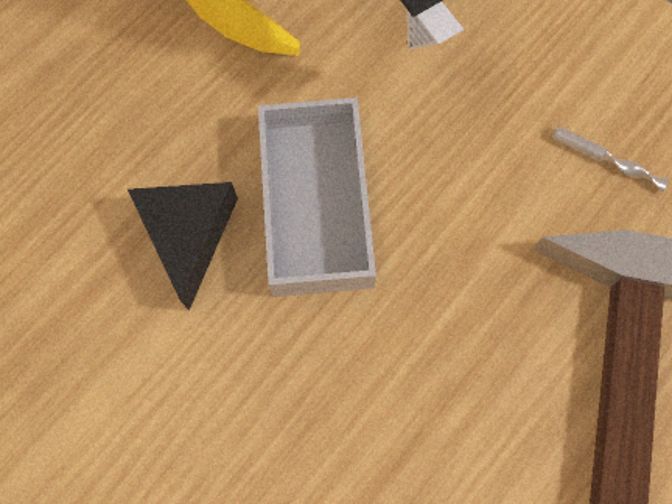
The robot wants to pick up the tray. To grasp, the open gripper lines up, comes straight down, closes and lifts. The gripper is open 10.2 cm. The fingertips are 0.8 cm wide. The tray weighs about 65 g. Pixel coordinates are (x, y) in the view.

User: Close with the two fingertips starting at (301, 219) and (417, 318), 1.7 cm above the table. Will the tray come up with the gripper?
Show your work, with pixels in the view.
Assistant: Way in: clear.
The fingers overlap it by 1.7 cm from their tips.
Width at the pads: 1.0 cm
Once gripped, the pads press on it about 20° from head-on.
Weight: about 65 g
Center of mass: (315, 198), 6.8 cm horizontally from the middle of where it's gripped
The pads can hold that.
Answer: Yes.
